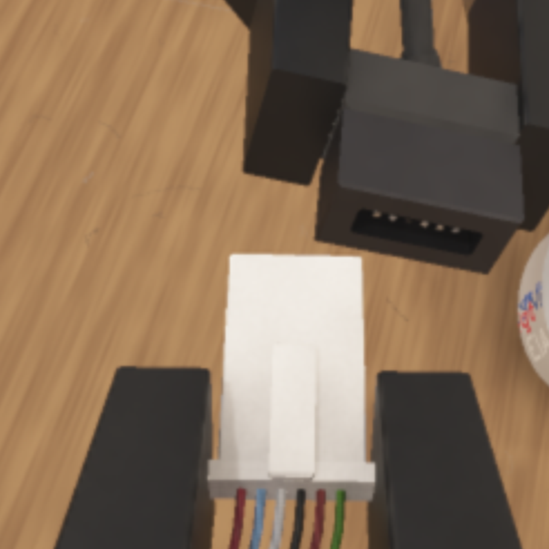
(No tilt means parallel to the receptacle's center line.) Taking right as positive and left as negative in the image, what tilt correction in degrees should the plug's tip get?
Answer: 3.8°
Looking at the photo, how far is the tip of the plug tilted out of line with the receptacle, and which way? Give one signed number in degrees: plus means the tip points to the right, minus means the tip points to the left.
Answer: -3.8°
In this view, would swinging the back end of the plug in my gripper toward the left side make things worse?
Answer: No
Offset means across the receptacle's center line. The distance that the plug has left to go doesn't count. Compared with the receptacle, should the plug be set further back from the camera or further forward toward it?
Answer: Further back
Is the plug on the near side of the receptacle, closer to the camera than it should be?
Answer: Yes
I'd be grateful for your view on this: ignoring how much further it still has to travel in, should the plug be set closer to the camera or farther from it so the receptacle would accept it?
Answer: farther
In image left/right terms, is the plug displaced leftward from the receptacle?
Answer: Yes
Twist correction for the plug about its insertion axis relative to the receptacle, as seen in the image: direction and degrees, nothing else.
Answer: clockwise 11.7°
